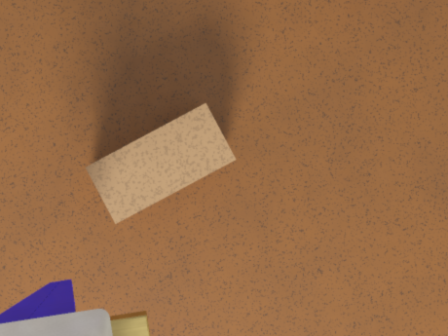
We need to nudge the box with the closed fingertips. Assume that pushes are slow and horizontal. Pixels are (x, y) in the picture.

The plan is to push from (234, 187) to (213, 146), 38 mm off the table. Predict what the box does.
It slides, and turns counterclockwise by about 15° (seen from above).
